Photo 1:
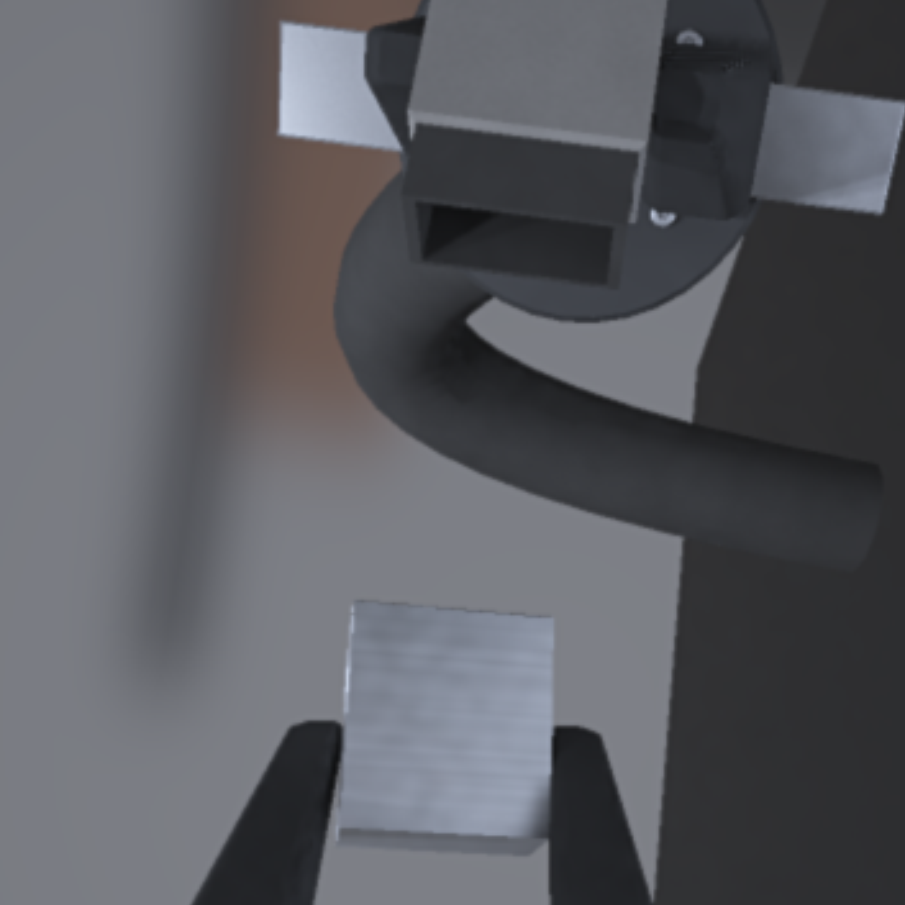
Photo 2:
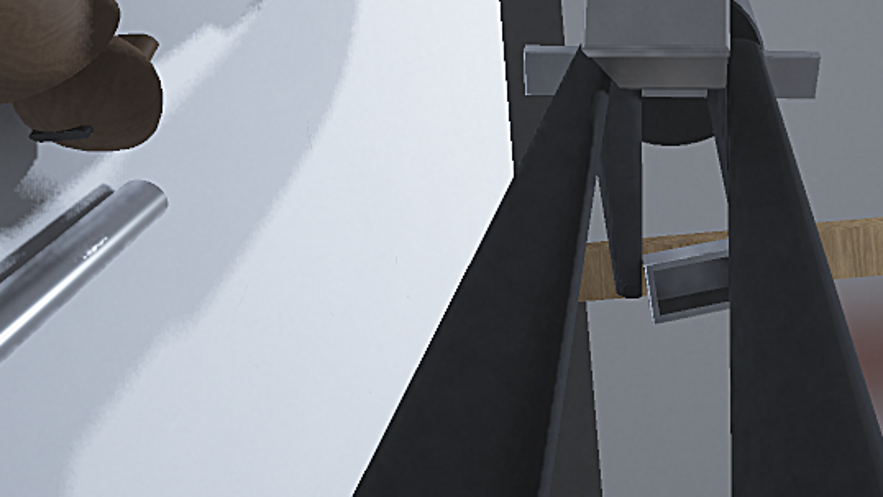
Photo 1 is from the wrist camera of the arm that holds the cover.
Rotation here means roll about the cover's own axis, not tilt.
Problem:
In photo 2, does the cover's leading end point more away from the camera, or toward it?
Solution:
toward
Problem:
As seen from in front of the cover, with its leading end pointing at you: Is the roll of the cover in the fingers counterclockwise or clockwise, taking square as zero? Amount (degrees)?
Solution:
counterclockwise, 10 deg
